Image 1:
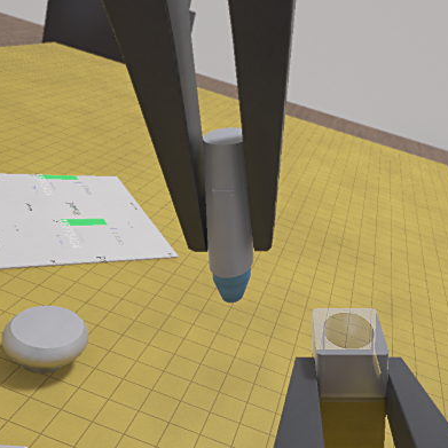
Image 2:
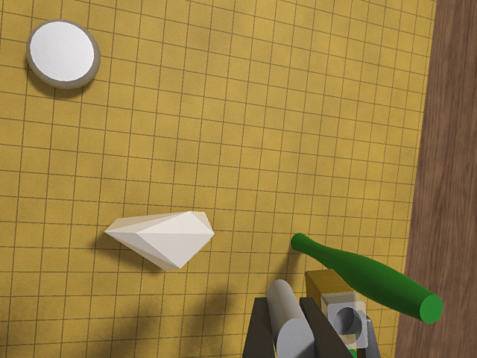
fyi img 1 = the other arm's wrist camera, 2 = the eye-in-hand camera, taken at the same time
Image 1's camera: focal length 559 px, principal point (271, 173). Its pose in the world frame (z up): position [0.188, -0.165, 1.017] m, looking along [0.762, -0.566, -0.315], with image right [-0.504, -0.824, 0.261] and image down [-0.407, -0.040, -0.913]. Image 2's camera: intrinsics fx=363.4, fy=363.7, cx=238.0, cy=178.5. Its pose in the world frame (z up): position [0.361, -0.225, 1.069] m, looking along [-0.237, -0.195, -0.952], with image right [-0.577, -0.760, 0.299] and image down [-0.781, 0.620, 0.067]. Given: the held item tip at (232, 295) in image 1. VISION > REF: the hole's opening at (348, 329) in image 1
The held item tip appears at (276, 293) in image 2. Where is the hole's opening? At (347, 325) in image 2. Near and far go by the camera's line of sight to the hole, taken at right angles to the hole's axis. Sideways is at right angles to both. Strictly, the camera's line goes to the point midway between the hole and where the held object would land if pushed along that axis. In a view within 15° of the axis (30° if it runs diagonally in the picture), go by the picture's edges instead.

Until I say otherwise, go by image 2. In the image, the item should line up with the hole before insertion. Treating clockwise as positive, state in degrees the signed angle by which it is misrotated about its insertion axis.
+4°

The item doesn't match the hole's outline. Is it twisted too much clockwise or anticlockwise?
clockwise

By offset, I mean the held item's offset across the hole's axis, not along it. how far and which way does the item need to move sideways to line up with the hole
17.9 mm right

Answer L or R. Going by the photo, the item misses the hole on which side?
L

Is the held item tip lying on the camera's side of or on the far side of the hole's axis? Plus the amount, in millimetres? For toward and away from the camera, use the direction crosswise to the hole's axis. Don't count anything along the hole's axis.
camera's side, 25.1 mm

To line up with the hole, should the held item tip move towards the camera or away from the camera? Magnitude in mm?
away, 25.1 mm

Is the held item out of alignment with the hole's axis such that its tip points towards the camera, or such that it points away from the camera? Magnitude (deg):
towards, 1°
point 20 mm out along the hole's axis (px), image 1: (350, 245)
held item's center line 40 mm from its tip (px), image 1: (227, 137)
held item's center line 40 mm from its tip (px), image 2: (295, 347)
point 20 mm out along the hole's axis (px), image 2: (367, 352)
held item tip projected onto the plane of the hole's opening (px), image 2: (276, 292)
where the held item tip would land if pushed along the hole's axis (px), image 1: (232, 296)
